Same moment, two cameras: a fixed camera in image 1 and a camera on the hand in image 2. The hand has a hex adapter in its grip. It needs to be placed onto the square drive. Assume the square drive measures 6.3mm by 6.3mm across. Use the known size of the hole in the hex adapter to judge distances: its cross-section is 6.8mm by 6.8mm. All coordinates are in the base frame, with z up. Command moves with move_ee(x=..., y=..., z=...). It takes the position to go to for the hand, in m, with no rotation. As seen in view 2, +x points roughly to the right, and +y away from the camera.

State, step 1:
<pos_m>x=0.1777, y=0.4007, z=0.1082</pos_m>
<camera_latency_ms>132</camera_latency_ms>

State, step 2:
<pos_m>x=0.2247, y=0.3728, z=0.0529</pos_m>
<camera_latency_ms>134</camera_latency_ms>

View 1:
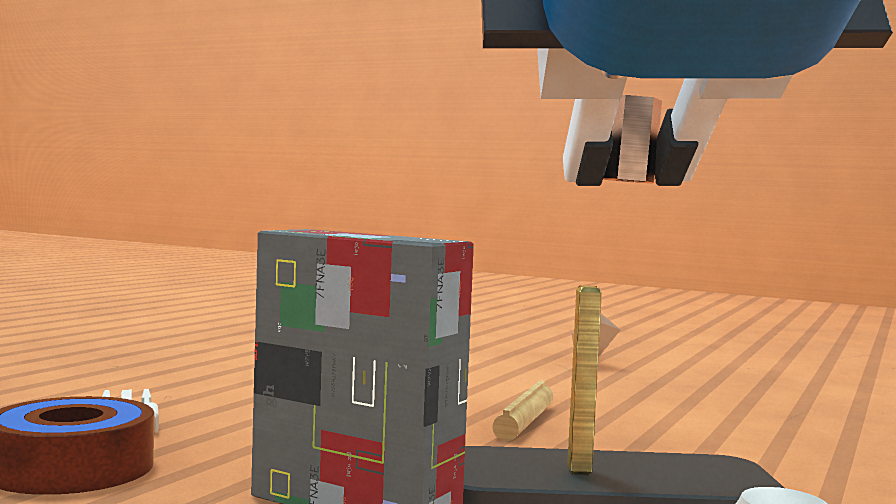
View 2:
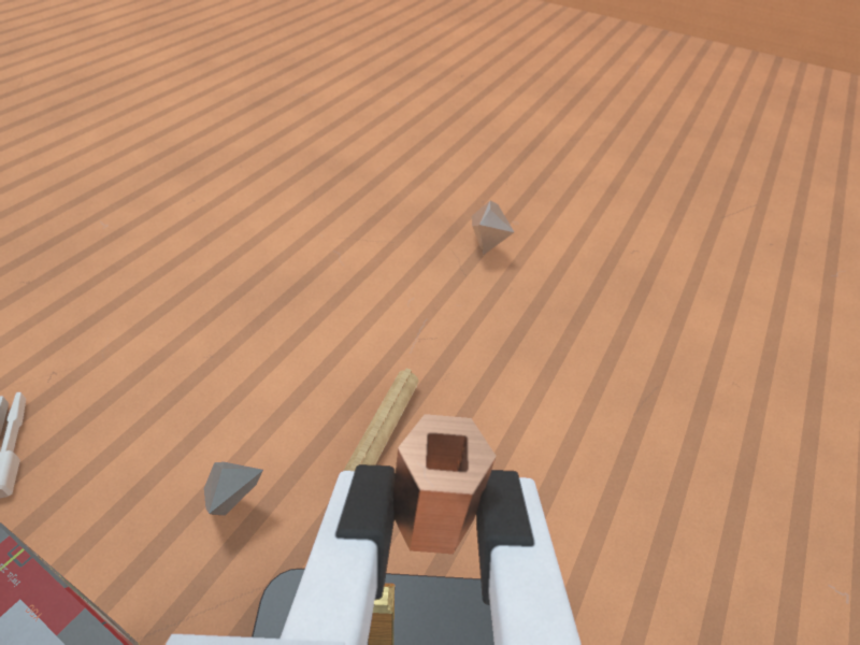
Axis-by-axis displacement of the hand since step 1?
x=0.0470, y=-0.0279, z=-0.0553
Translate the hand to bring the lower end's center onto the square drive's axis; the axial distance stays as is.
move_ee(x=0.2143, y=0.3688, z=0.0529)
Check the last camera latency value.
134 ms
